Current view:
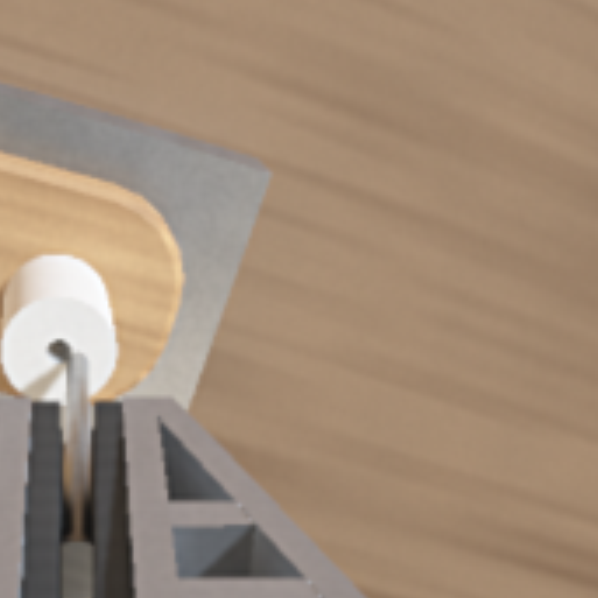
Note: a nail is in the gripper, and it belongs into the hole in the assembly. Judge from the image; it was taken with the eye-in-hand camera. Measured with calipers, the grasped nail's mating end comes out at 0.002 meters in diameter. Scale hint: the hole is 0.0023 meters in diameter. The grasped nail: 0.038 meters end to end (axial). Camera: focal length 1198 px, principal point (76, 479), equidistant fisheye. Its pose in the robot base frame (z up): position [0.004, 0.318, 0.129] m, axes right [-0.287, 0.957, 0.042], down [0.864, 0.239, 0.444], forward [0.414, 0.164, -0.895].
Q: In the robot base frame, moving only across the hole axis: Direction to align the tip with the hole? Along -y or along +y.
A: -y

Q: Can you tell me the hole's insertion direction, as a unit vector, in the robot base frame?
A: [0.00, 0.00, -1.00]

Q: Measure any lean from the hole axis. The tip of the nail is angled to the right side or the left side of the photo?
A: It is angled to the right side.

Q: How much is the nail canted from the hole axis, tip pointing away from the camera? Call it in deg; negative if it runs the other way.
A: -1

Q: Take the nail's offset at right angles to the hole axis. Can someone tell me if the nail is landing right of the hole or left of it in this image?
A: It's landing right of it.
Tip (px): (77, 351)
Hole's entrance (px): (59, 351)
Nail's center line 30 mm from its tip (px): (76, 512)
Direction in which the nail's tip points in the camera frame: [0.00, -0.46, 0.89]
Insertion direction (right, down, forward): [-0.04, -0.44, 0.90]
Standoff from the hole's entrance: 0 mm
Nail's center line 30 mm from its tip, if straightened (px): (97, 505)
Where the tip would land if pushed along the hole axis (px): (77, 351)
